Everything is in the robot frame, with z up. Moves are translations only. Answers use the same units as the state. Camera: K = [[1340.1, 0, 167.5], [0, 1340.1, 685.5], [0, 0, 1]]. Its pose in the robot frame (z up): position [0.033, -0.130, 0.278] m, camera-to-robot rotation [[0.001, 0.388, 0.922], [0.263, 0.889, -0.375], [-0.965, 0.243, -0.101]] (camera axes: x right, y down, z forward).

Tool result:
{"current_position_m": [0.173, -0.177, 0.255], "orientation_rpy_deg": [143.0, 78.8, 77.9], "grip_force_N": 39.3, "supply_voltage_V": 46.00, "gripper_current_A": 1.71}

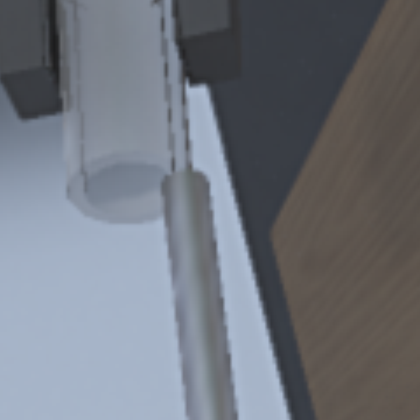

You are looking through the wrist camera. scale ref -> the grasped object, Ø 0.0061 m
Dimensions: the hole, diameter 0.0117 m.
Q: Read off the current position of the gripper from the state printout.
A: [0.173, -0.177, 0.255]
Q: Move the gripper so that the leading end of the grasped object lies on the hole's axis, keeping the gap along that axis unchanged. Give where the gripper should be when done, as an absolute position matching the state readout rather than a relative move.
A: [0.175, -0.179, 0.262]
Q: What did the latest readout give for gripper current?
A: 1.71 A
